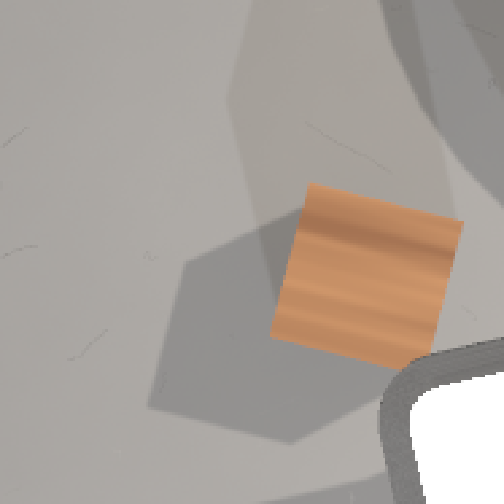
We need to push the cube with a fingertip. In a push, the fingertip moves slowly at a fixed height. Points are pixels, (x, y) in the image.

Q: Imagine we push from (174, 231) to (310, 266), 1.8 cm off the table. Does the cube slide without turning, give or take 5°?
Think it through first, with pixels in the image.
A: In the image, it goes mostly right.
The center of mass is at (369, 282).
The push's line passes through the center of mass.
Pushing right, through the center of mass, slides it with almost no turn.
Answer: Yes
